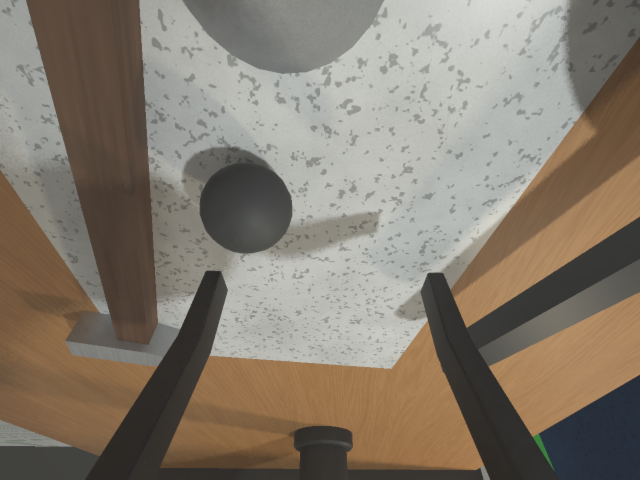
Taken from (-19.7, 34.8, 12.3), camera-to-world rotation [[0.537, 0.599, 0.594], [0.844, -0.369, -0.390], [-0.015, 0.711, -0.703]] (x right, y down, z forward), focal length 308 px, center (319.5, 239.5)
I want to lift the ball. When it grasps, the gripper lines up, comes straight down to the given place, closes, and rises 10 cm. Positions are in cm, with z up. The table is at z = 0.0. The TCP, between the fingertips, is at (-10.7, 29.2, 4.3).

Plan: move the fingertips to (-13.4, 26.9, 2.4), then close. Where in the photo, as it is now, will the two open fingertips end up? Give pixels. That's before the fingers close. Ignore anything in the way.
(154, 230) and (344, 231)

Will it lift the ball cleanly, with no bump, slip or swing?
Yes
